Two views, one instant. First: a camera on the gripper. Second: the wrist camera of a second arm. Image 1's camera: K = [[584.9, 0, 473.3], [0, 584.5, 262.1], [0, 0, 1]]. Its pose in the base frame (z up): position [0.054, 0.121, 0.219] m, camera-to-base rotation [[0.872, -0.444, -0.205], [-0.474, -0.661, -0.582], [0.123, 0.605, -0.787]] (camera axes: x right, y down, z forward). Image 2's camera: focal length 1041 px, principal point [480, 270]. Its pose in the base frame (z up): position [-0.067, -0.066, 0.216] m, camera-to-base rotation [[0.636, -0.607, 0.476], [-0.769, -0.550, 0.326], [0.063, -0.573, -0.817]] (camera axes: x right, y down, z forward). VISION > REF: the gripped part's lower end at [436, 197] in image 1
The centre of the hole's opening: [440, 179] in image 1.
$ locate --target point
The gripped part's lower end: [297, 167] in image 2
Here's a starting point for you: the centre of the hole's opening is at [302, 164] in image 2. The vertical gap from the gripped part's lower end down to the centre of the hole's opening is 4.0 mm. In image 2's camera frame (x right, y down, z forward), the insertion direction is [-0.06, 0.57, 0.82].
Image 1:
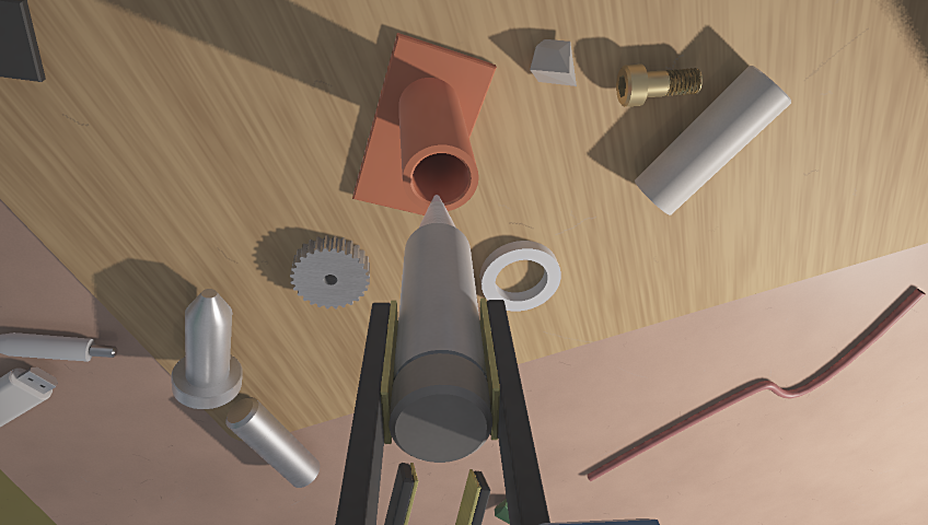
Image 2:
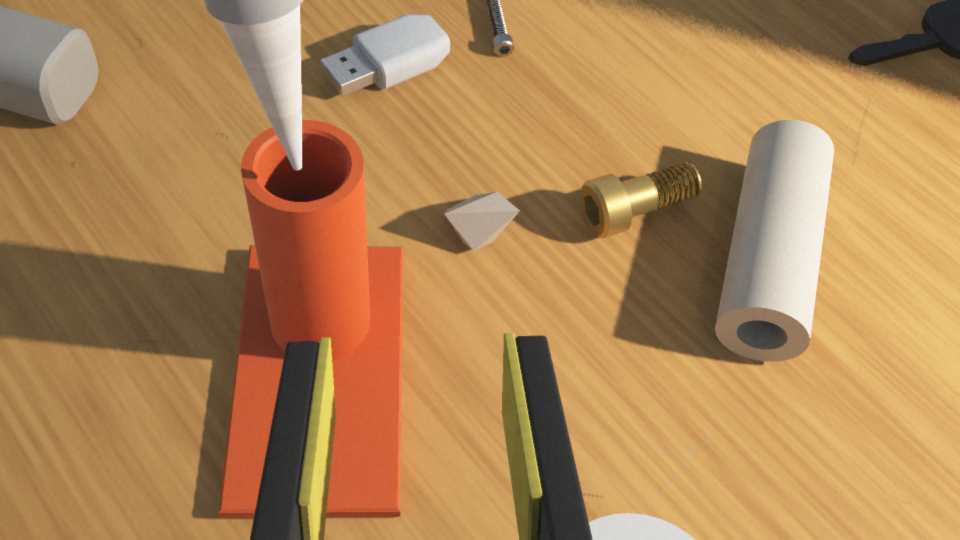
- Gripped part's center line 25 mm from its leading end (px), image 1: [437, 231]
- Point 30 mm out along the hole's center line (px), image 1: [449, 235]
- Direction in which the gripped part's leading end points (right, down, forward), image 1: [-0.06, -0.47, 0.88]
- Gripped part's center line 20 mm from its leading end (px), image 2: [276, 81]
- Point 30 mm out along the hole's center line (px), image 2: [289, 49]
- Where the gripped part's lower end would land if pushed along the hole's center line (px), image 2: [299, 180]
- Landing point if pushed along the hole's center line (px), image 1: [435, 190]
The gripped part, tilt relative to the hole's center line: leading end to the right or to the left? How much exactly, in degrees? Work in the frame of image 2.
5 deg right
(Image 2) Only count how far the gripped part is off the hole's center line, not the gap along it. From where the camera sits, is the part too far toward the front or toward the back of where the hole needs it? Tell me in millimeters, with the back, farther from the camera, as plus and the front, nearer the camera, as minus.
-4 mm
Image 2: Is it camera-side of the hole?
Yes.
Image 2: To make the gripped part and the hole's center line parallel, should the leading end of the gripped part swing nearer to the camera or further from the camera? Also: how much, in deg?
9 deg further
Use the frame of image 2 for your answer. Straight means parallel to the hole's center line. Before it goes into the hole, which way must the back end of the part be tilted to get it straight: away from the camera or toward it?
The back end must be tilted 9° toward the camera.
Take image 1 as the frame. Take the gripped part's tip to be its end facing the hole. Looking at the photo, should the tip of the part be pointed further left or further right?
It should be pointed further left.
